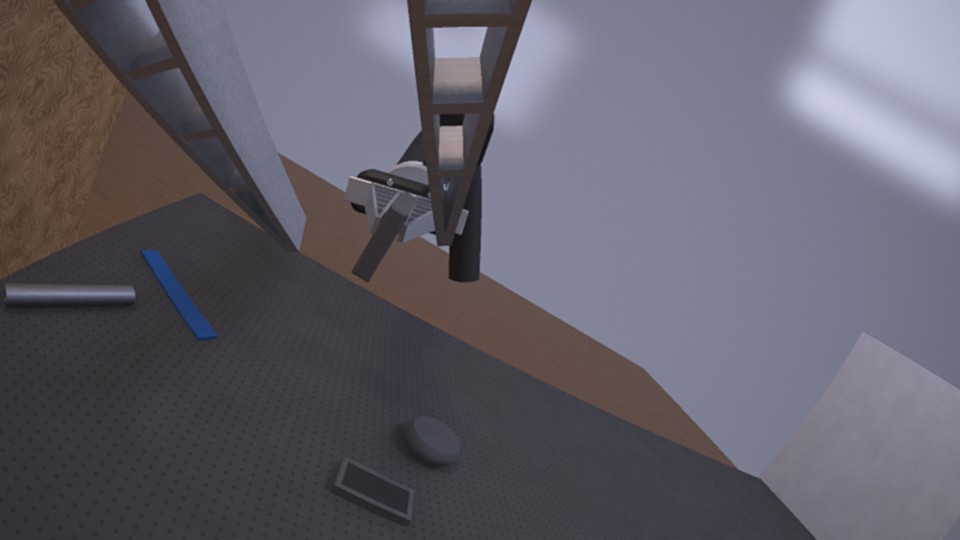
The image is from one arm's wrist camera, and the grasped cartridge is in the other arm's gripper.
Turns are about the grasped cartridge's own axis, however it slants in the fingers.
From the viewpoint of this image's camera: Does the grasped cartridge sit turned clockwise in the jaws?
Yes
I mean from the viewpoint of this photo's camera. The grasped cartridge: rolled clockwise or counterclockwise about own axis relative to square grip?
Clockwise
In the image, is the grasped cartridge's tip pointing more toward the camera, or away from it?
Toward
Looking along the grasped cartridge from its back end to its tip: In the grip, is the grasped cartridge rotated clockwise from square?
No
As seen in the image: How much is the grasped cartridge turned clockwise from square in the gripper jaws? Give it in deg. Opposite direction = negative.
15
